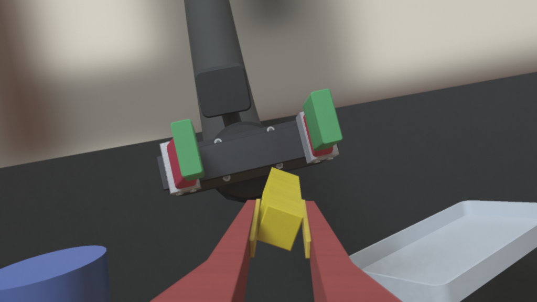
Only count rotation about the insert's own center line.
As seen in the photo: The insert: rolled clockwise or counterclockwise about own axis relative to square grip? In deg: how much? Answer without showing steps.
clockwise, 19 deg
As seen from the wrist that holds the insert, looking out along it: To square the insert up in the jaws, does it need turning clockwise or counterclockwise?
counterclockwise
